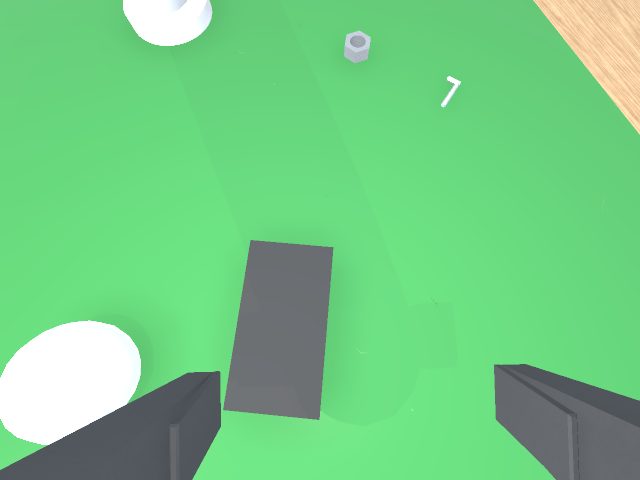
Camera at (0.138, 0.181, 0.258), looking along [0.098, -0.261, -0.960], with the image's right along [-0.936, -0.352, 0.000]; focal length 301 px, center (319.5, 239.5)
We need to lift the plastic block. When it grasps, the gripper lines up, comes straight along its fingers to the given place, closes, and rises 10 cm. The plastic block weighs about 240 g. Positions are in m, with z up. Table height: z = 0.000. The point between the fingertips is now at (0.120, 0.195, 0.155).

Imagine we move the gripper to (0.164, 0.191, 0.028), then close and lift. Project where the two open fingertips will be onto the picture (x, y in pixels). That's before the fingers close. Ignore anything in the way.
(223, 328) and (338, 326)

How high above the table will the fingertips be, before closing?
0.028 m

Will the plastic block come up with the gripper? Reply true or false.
true

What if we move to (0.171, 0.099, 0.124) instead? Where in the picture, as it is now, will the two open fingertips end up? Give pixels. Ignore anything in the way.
(232, 148) and (398, 145)

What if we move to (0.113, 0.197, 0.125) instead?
(259, 390) and (468, 385)

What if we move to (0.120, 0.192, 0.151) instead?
(230, 384) and (488, 377)

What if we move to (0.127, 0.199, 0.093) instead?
(244, 373) and (410, 369)
